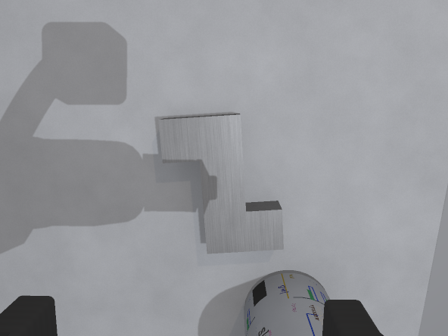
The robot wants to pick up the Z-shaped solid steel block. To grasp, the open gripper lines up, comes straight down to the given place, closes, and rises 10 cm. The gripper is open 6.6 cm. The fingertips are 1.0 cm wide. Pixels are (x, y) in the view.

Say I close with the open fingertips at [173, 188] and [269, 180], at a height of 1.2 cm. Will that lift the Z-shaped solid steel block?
Yes
